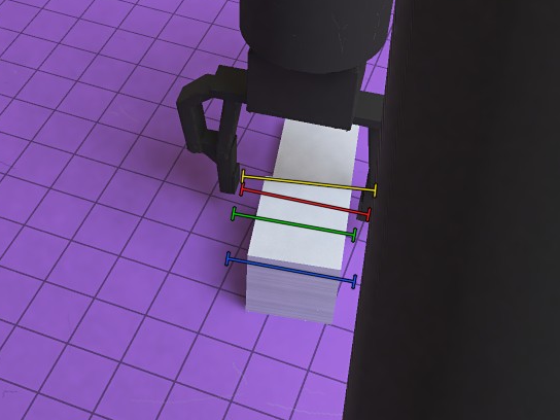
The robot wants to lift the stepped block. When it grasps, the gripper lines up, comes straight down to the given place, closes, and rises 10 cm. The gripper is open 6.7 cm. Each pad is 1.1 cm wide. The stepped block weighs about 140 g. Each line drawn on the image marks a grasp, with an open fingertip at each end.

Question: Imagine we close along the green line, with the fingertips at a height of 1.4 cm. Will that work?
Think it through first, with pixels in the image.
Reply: Open fingertips: (233, 213) and (354, 235)
Way in: clear.
The fingers overlap it by 3.4 cm from their tips.
Width at the pads: 4.5 cm
Once gripped, the pads press on it head-on.
Weight: about 140 g
Center of mass: (302, 228), 0.7 cm horizontally from the middle of where it's gripped
The pads can hold that.
Answer: Yes.
